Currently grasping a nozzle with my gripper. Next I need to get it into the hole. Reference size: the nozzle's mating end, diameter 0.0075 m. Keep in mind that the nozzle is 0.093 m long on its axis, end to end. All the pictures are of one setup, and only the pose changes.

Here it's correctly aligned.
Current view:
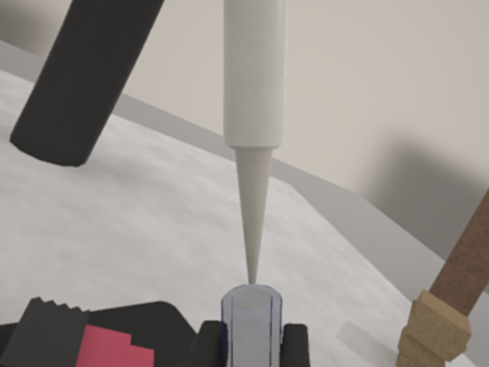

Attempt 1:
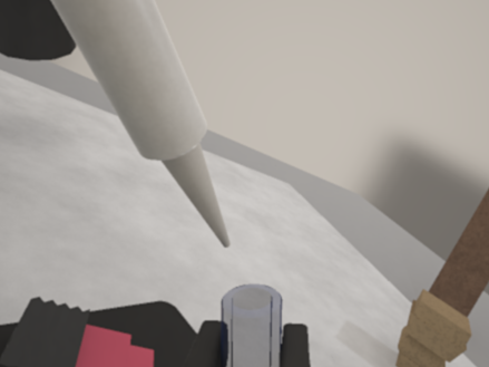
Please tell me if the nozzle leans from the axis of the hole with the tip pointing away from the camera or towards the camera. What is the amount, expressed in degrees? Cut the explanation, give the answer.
away, 27°
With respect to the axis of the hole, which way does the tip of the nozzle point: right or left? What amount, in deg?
right, 17°
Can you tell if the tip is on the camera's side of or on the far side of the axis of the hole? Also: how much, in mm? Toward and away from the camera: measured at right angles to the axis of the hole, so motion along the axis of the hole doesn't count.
far side, 4 mm
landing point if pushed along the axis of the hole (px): (226, 289)

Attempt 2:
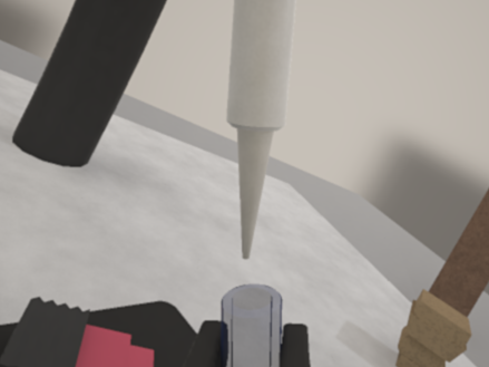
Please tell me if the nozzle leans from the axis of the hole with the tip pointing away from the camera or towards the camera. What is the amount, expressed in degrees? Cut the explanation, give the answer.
away, 2°
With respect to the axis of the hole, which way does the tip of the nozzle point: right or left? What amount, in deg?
left, 4°
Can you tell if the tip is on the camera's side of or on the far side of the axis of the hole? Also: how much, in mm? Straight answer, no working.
far side, 4 mm
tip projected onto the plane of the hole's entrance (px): (245, 288)

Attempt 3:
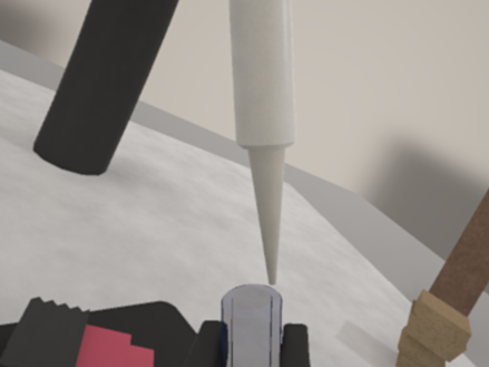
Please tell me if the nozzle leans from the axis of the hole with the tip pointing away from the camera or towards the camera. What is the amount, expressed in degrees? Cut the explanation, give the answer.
towards, 3°
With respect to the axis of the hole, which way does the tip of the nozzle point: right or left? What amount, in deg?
right, 3°
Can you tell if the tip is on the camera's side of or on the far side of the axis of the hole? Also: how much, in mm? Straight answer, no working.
camera's side, 1 mm
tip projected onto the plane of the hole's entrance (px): (272, 299)

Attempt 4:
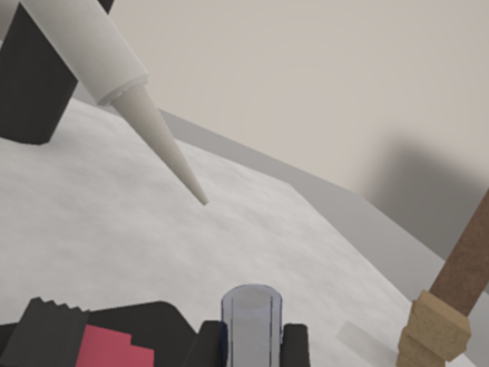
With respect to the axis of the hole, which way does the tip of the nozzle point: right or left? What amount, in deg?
right, 34°
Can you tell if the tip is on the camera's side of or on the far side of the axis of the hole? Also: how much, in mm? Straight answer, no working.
far side, 8 mm
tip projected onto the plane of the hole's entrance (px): (206, 281)
